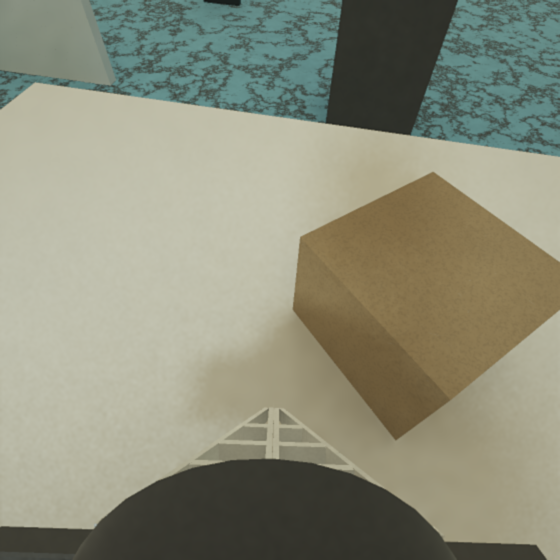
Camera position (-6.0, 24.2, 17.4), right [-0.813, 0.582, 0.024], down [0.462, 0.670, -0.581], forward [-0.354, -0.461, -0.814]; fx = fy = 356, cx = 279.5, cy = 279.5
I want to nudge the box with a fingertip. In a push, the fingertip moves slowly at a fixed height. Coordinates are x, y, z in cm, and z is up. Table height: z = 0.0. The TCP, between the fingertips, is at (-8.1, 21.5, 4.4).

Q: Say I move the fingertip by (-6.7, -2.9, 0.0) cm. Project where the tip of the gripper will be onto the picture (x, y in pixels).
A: (357, 272)

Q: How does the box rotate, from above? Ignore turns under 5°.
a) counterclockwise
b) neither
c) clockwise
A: c

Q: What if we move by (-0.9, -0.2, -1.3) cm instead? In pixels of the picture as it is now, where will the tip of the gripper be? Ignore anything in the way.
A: (290, 405)

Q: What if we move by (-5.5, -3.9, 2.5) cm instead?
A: (331, 232)

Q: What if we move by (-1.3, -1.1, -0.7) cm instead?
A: (283, 375)

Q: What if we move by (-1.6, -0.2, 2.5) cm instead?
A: (312, 354)

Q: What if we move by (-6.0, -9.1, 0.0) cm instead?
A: (267, 202)

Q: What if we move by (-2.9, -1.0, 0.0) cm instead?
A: (320, 348)

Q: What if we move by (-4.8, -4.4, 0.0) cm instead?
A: (303, 270)
